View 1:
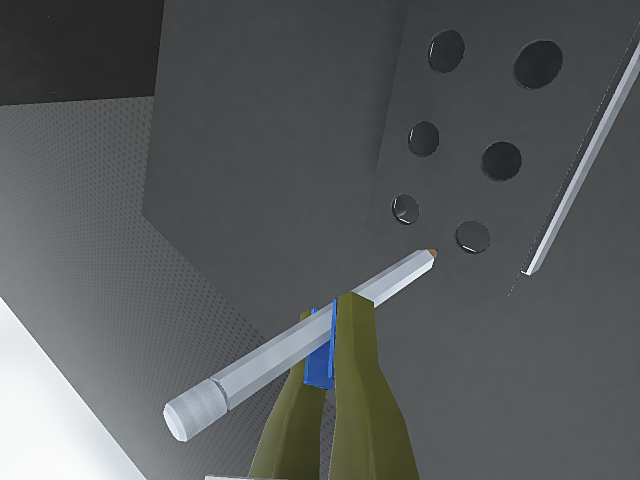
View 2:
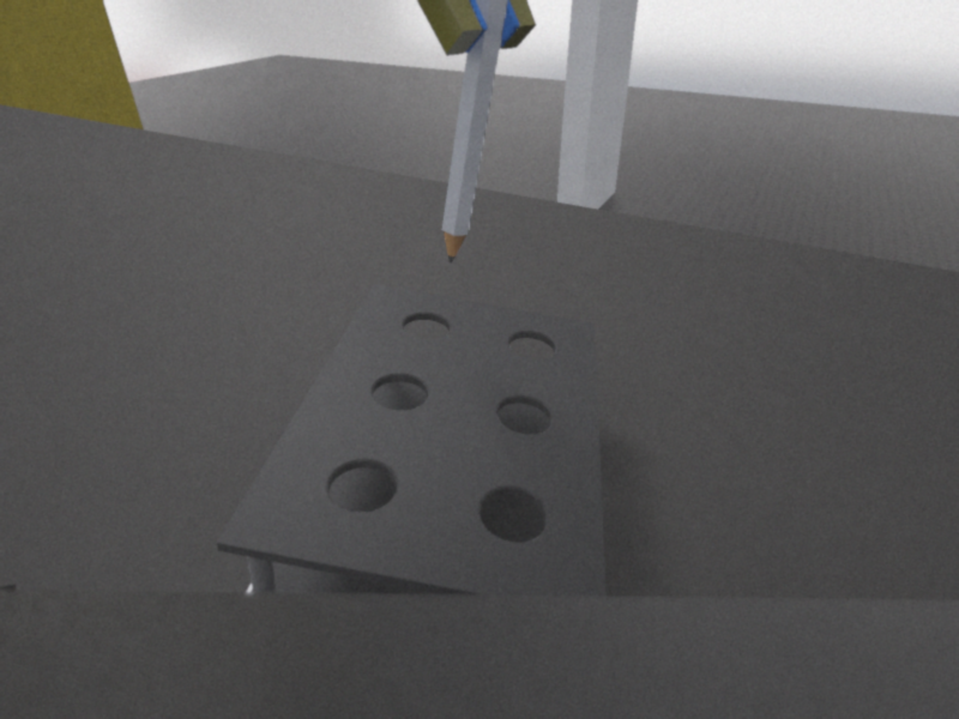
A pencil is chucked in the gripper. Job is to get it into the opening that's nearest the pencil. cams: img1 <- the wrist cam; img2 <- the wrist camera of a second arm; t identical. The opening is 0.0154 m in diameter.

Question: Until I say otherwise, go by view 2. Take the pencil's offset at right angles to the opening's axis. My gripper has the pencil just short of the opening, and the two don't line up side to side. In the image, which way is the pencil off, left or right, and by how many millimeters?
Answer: Right, 6 mm

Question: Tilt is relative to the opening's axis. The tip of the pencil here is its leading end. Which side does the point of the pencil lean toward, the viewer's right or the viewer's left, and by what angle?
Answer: The viewer's left, 3°

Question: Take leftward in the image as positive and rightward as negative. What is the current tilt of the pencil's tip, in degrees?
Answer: 3°

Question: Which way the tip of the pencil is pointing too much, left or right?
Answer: It points too much to the left.
